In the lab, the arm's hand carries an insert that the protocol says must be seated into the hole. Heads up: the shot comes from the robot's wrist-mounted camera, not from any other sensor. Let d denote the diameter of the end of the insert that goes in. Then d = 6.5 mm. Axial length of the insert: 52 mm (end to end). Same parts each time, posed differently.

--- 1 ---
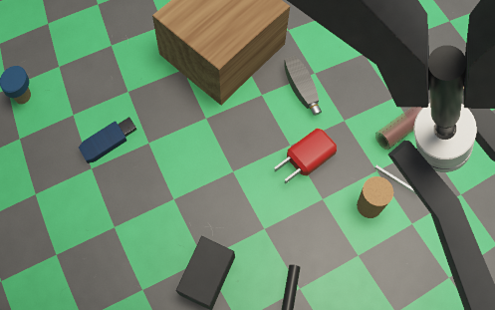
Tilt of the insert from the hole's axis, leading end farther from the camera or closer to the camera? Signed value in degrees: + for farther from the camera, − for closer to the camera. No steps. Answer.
0

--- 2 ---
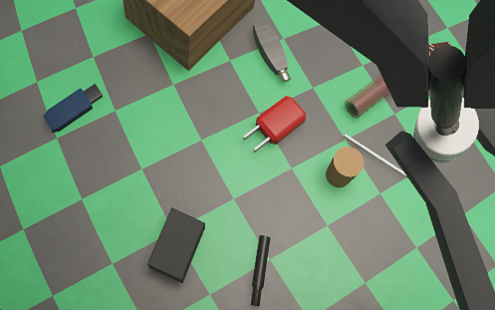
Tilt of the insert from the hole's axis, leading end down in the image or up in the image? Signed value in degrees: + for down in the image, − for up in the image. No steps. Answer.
+5

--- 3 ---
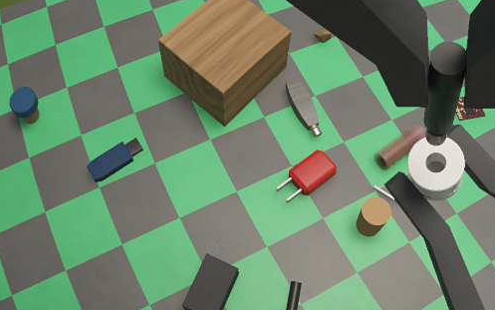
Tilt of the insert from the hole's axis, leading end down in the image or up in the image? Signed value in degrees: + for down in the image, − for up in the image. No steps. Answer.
+4

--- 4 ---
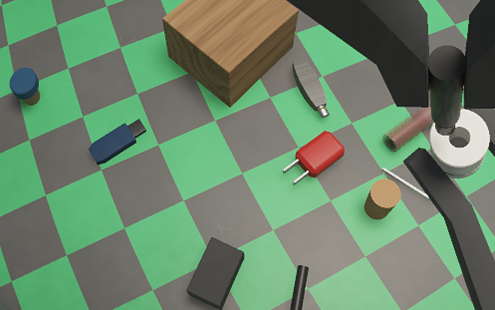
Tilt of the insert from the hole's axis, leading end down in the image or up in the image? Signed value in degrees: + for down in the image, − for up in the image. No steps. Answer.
0

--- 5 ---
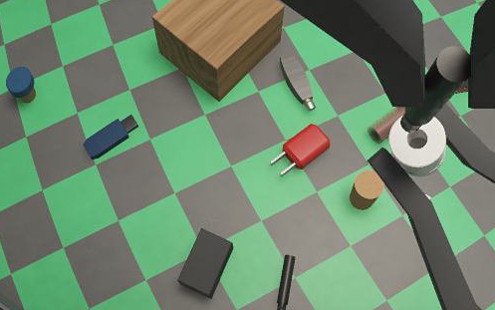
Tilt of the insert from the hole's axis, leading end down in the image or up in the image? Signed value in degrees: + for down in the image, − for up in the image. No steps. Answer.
+1
